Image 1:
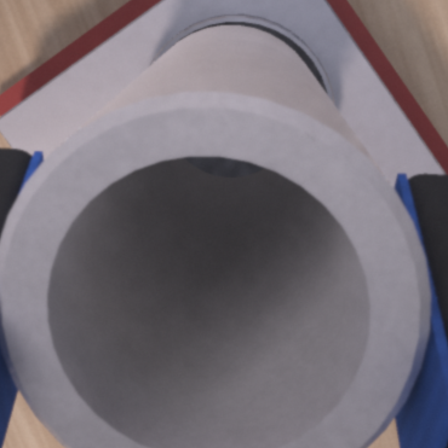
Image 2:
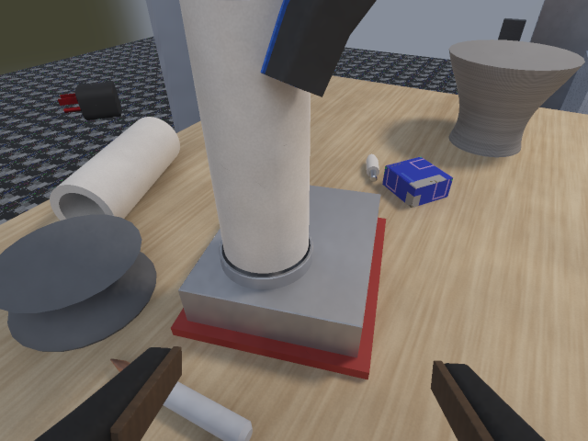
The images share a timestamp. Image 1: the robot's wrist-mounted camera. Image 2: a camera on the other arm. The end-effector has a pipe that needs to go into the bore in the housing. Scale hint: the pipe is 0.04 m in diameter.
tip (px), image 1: (230, 114)
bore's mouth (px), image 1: (235, 115)
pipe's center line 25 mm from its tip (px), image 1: (227, 137)
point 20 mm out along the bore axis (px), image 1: (233, 132)
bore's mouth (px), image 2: (266, 244)
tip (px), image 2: (266, 242)
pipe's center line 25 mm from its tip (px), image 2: (262, 199)
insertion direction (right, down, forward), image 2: [0.01, 0.79, 0.62]
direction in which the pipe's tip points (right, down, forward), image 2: [0.01, 0.79, 0.62]
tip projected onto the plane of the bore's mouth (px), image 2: (266, 245)
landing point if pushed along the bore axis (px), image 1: (230, 113)

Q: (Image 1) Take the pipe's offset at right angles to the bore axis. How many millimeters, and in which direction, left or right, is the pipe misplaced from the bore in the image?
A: 1.0 mm, left

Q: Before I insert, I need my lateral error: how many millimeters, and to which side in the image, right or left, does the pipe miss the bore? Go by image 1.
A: 1.0 mm, left

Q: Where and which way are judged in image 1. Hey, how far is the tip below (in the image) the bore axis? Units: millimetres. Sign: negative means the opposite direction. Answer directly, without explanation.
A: -0.5

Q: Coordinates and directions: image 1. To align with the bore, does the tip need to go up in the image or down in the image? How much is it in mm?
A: 0.5 mm down
